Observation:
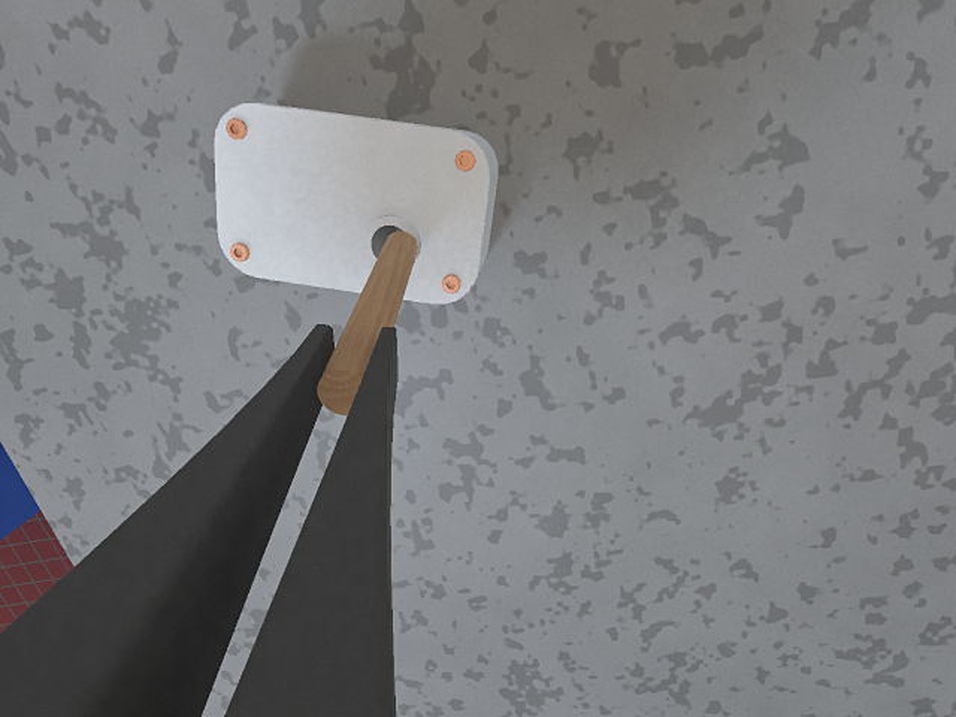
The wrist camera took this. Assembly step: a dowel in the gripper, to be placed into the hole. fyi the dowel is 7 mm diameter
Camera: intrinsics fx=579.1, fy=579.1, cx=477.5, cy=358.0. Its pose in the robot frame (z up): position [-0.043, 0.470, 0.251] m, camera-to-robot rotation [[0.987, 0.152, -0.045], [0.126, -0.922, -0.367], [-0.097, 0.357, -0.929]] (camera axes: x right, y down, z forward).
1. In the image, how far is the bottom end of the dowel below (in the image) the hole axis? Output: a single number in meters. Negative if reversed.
0.0002
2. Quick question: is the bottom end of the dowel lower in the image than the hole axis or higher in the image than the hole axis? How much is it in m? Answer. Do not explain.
0.0002 m lower
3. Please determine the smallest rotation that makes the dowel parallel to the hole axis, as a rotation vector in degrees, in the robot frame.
[-8, -6, 0]
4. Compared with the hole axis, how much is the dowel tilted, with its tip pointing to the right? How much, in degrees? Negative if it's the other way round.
-5
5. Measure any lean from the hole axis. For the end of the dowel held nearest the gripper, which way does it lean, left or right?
right
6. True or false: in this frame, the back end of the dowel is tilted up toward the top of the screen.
False
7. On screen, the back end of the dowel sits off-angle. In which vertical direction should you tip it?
Up
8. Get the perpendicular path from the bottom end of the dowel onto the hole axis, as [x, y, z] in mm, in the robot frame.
[-2.6, -0.1, 0.0]
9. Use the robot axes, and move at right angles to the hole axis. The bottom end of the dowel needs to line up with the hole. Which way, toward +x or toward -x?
-x
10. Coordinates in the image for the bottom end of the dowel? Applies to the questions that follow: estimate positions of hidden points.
(401, 247)
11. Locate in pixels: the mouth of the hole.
(390, 245)
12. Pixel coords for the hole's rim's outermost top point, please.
(389, 225)
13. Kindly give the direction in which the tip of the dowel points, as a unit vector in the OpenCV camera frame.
[0.01, -0.50, 0.87]
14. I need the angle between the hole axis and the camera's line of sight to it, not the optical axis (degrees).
17
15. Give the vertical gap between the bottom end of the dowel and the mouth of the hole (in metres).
0.0008
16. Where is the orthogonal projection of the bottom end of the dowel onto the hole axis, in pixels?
(389, 246)
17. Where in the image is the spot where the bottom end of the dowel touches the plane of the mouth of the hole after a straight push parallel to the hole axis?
(402, 246)
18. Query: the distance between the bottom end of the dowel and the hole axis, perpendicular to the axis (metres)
0.0026
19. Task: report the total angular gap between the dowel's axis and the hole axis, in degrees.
10
